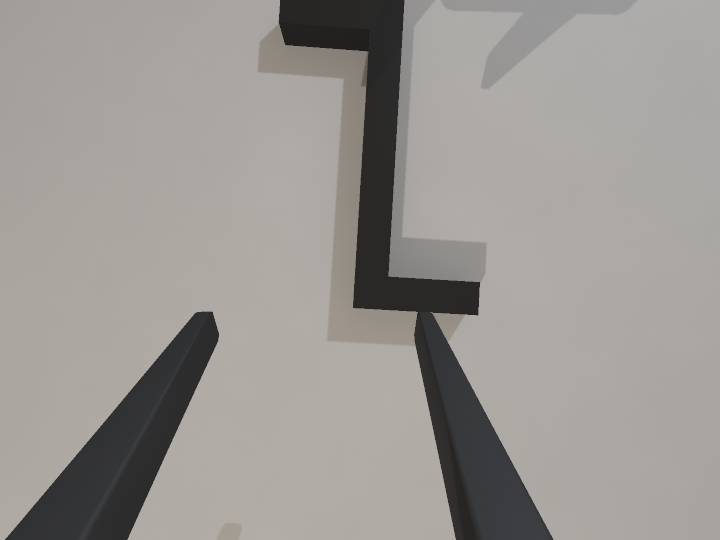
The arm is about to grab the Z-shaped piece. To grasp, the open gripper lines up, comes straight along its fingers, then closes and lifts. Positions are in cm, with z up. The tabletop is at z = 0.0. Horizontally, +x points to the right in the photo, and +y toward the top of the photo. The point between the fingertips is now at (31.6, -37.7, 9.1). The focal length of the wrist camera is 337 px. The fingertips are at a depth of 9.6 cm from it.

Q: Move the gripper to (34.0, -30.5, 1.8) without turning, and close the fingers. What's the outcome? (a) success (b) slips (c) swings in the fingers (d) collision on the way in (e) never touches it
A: a
